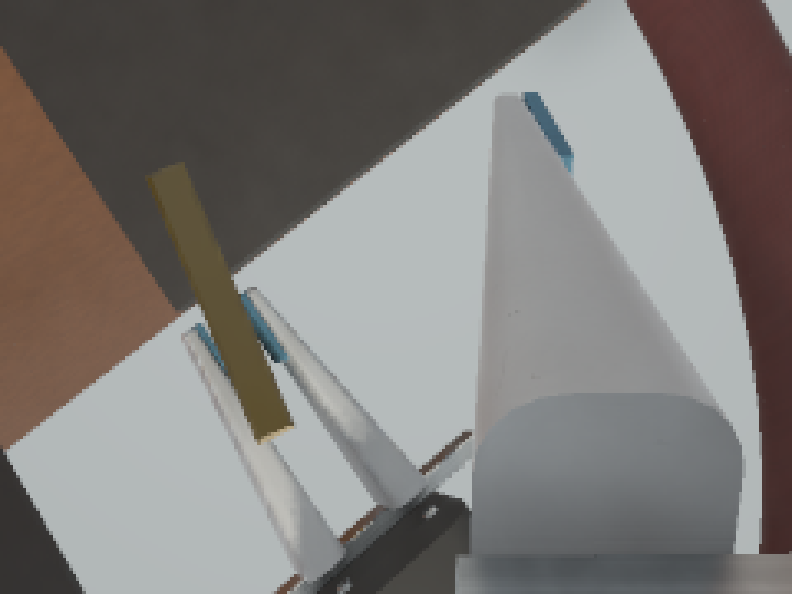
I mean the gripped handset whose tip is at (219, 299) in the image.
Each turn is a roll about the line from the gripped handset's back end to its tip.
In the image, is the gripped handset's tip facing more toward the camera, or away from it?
Toward
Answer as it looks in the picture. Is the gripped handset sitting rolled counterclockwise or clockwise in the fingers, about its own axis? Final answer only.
Clockwise
